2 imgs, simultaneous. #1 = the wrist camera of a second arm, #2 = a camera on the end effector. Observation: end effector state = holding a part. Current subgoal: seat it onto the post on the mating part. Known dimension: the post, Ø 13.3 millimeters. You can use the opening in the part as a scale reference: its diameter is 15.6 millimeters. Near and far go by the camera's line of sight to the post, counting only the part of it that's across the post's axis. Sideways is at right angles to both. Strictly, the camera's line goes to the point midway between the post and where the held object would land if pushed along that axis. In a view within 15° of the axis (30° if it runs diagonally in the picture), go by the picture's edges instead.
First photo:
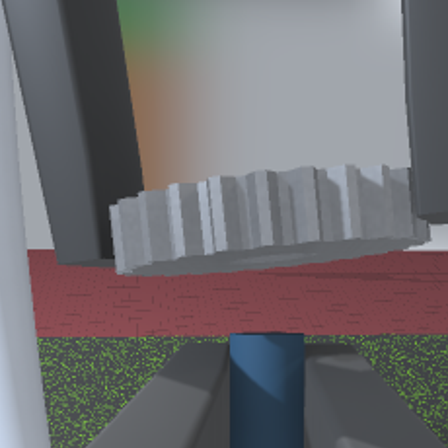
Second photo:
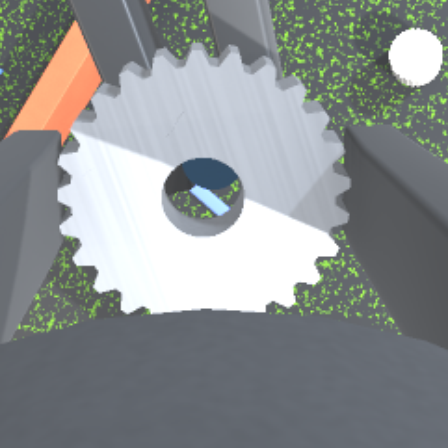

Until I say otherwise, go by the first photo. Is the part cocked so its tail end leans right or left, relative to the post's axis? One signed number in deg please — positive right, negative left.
-6
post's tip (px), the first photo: [267, 333]
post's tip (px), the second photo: [212, 160]
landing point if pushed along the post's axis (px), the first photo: [272, 333]
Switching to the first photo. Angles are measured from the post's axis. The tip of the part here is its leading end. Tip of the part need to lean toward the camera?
No
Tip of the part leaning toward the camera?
Yes
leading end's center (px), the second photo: [202, 181]
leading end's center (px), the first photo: [272, 258]
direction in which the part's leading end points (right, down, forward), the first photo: [0.10, 0.99, 0.06]
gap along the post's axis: 13.3 mm
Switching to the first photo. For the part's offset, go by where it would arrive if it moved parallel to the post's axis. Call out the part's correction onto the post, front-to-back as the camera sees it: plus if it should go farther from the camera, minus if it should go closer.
-0.8 mm
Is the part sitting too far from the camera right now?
Yes
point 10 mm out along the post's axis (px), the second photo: [207, 172]
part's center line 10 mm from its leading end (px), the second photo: [203, 196]
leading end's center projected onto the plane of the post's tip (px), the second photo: [209, 164]
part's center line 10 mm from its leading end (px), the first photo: [267, 201]
